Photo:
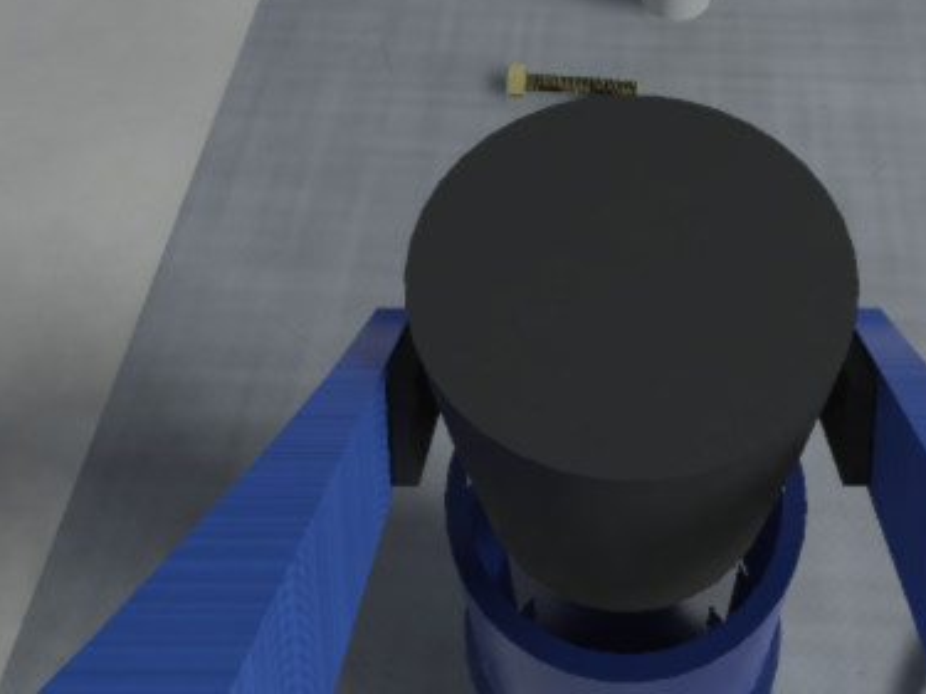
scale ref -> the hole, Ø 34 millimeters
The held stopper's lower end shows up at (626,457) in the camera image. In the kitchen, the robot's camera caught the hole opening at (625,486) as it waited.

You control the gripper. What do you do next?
It's lined up and straight, so push it straight in.
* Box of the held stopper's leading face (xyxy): [480, 329, 773, 610]
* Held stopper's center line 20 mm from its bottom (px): (628,362)
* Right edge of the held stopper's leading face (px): (772,462)
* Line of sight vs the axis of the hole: 23°
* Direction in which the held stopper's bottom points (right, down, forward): [0.00, 0.67, 0.75]
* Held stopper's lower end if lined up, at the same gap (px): (626,456)
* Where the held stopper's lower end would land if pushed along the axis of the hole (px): (625,486)
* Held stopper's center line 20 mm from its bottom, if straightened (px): (628,362)
